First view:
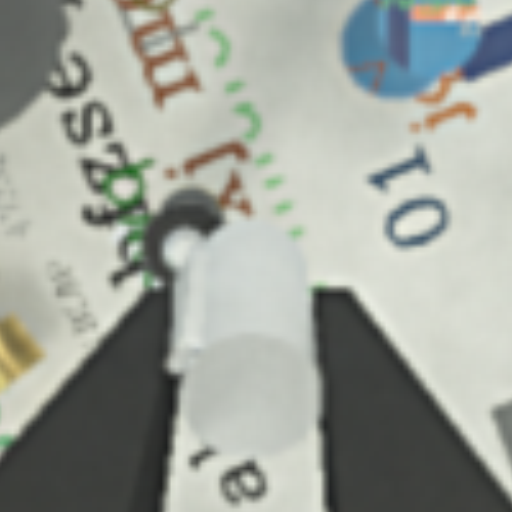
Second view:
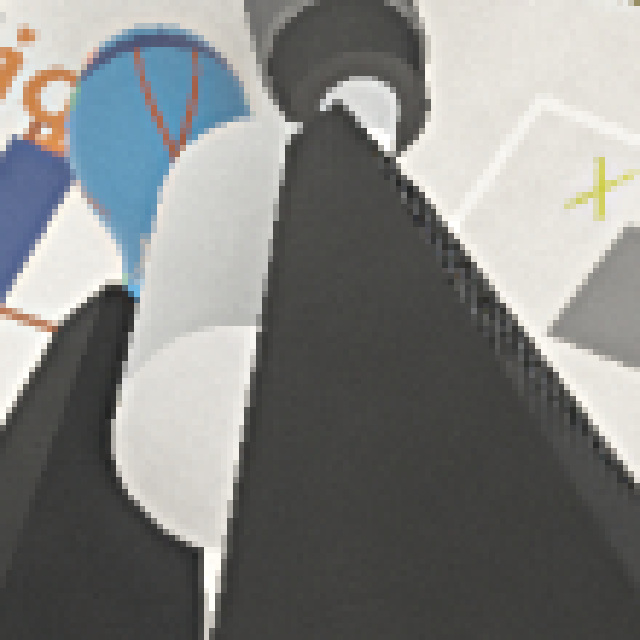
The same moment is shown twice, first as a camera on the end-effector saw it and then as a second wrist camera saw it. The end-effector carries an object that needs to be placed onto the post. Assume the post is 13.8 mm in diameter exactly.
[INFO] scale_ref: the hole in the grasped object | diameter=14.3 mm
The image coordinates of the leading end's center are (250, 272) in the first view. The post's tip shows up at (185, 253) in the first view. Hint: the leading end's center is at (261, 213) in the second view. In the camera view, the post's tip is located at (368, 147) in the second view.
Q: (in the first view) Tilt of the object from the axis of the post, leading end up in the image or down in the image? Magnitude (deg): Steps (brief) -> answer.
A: Leading end at (250, 272)
30 mm back along its center line: (251, 358)
If it were straight, that would be at (260, 295)
The difference has a component of 64.5 px down in the image
At about 7.74 px/mm, that's 64.5 / 7.74 = 8.3 mm
Its tail end leans asin(8.3 / 30) = 16° that way, so its leading end points up in the image
Answer: Up, 16 degrees
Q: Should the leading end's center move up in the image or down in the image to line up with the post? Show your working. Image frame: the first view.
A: Leading end at (250, 272), post at (185, 253)
Gap along the axis ≈ 2.8 mm
Pushed straight on, it lands at (250, 271)
Its miss has a component of 18.2 px down in the image
Scale that way ≈ 6.49 px/mm
Offset = 18.2 / 6.49 = 2.8 mm
Answer: Up
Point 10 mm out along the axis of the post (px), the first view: (184, 258)
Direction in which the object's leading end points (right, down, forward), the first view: [-0.05, -0.39, 0.92]
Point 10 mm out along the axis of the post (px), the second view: (388, 216)
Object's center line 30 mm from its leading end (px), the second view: (247, 369)
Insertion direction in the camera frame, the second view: [-0.15, -0.59, 0.80]
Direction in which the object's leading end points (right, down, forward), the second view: [-0.01, -0.38, 0.93]
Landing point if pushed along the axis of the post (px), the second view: (257, 194)
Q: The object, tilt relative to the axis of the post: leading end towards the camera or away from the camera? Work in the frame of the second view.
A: Away
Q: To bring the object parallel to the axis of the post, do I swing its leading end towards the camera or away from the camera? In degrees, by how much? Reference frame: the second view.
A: Towards, 15 degrees
